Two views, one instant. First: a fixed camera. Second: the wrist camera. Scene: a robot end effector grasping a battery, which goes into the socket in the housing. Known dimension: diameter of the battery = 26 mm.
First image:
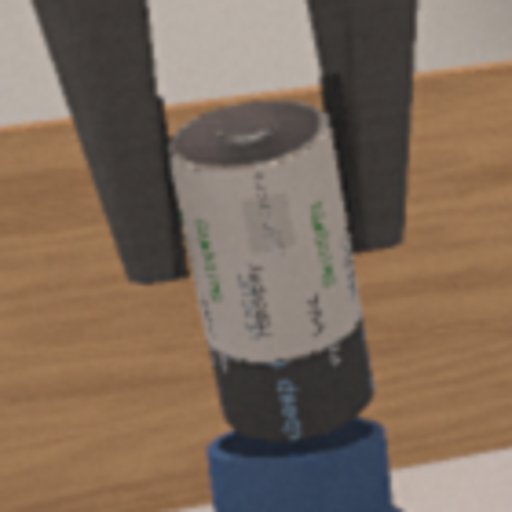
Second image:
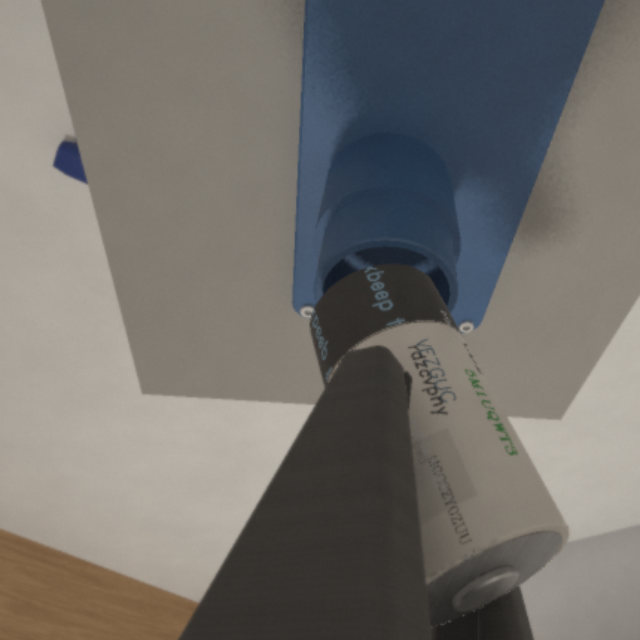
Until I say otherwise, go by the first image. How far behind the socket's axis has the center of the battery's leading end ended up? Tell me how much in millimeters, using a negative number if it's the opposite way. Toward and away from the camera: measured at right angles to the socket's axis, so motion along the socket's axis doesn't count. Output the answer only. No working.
+2.0
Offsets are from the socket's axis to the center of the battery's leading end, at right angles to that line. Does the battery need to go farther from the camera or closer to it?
Closer to the camera, by 2.0 mm.
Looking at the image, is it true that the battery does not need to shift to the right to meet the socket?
Yes
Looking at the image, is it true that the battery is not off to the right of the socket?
No
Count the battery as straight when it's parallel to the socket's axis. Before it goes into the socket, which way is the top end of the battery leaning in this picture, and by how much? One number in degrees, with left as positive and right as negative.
4°
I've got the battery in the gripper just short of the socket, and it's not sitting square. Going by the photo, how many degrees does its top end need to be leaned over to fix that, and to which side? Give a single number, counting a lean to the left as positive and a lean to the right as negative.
-4°
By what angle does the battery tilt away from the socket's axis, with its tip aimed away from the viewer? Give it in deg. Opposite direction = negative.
+18
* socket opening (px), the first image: (296, 436)
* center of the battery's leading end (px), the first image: (298, 401)
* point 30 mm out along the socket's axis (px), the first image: (276, 261)
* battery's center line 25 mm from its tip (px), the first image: (274, 270)
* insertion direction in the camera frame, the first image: [0.09, 0.97, 0.21]
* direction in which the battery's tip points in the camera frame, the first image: [0.12, 0.86, 0.50]
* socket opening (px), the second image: (387, 296)
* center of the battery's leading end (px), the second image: (375, 313)
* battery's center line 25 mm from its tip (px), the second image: (418, 419)
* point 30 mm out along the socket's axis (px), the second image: (383, 424)
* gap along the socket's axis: 5.7 mm
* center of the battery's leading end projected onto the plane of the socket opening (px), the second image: (376, 293)
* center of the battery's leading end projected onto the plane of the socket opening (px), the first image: (302, 433)
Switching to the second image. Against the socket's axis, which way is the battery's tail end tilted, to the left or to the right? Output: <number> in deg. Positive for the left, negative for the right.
-18
